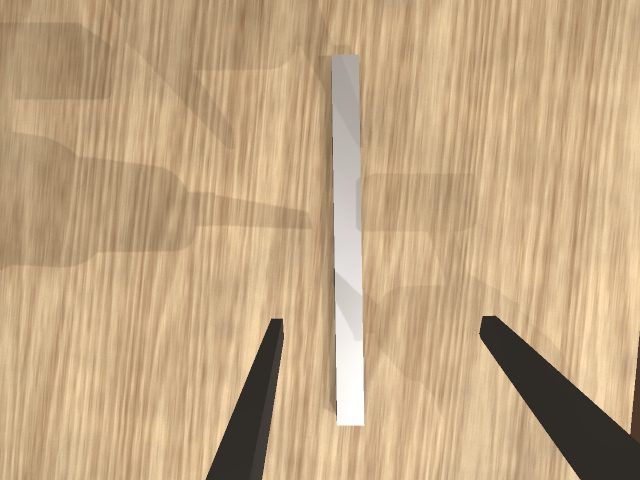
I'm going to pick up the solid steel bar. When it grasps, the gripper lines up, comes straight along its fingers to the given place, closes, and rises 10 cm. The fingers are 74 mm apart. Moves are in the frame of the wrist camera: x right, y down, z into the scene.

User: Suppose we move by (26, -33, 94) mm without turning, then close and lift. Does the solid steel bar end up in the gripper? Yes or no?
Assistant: No

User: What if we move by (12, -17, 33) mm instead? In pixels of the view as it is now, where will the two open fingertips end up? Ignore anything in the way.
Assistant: (316, 272) and (470, 271)

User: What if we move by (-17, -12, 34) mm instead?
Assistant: (256, 283) and (409, 281)

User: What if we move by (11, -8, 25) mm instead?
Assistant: (313, 294) and (476, 292)
